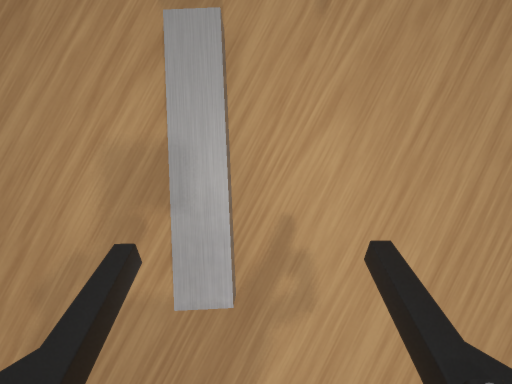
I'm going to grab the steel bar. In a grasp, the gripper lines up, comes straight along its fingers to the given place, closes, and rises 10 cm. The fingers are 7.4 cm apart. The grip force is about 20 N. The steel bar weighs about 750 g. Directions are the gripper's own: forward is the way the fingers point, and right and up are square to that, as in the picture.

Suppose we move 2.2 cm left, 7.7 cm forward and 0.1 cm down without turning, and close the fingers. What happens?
It's held firmly, and lifts cleanly.
